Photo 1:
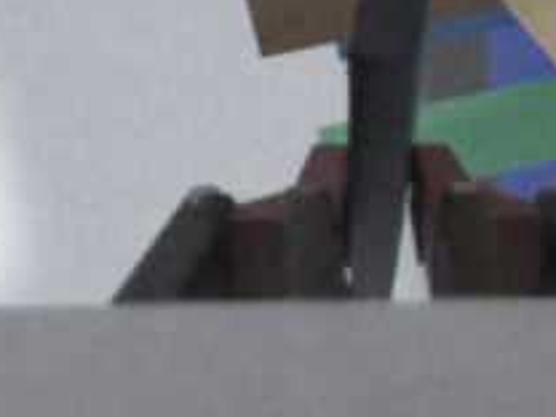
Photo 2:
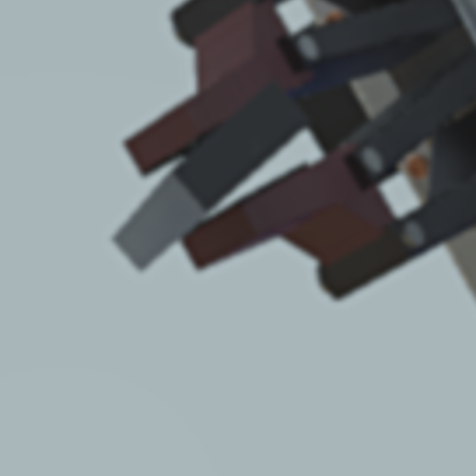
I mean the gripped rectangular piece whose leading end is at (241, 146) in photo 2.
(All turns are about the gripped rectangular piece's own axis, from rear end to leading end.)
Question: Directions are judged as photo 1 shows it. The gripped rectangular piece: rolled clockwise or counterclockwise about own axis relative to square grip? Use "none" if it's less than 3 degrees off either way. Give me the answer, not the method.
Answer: Clockwise
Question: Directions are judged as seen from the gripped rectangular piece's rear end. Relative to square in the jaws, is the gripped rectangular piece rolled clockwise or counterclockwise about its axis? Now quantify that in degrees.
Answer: Clockwise, 11 degrees
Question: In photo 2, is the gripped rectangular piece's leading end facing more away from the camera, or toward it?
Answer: Toward
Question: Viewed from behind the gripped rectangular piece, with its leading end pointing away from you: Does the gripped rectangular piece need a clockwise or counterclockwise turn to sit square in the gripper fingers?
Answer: Counterclockwise
